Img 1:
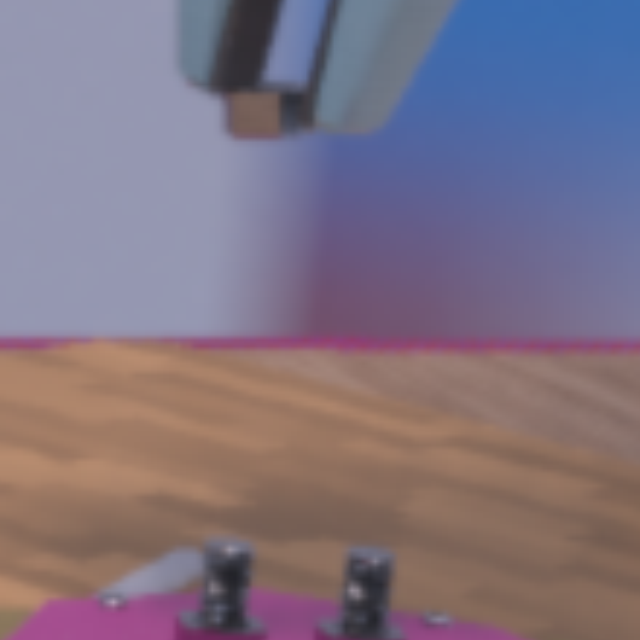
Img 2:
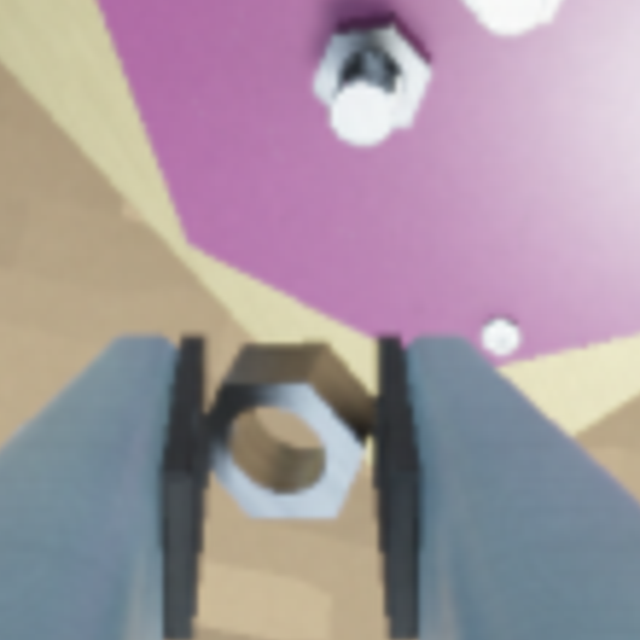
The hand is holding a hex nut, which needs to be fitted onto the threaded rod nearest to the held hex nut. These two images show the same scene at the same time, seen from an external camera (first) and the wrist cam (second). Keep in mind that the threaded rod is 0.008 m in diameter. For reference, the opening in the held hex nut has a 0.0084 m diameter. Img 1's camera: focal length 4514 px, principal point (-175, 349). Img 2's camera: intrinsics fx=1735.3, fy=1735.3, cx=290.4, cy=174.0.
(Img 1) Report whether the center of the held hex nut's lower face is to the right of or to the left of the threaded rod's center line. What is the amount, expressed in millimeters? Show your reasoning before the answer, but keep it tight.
Leading end at (271, 132), threaded rod at (230, 543)
Gap along the axis ≈ 64.1 mm
Pushed straight on, it lands at (225, 547)
Its miss has a component of 4.2 px to the left
Scale that way ≈ 6.59 px/mm
Offset = 4.2 / 6.59 = 0.6 mm
So: left, 0.6 mm

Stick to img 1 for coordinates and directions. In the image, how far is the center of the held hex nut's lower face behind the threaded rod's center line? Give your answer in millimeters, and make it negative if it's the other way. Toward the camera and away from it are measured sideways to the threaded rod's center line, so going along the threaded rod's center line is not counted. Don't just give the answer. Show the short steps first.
Img 1: leading end at (271, 132), threaded rod at (230, 543)
Img 2: leading end at (300, 406), threaded rod at (361, 114)
Let g be the gap along the axis, d the offset away from img 1's camera, and s the offset to the right in img 1
s ≈ -0.6 mm
In img 1 it looks 61.6 mm out along the axis: 0.97 g + 0.24 d = 61.6
In img 2 it looks 25.1 mm out along the axis: 0.35 g - 0.7 d - 0.63 s = 25.1
Solving: g = 64.3 mm, d = -3.2 mm
So: -3.2

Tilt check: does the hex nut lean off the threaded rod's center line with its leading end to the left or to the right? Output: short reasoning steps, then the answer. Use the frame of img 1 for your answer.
Leading end at (271, 132)
10 mm back along its center line: (267, 66)
If it were straight, that would be at (278, 66)
The difference has a component of 11.2 px to the left
At about 6.75 px/mm, that's 11.2 / 6.75 = 1.7 mm
Its back end leans asin(1.7 / 10) = 10° that way, so its leading end points to the right
So: right
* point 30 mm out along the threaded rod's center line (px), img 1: (251, 352)
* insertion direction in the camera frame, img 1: [-0.09, 0.98, 0.20]
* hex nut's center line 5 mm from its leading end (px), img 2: (283, 439)
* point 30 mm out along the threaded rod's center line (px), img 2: (334, 214)
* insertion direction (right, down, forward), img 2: [0.13, -0.37, 0.92]
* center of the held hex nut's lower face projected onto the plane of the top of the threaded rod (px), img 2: (368, 137)
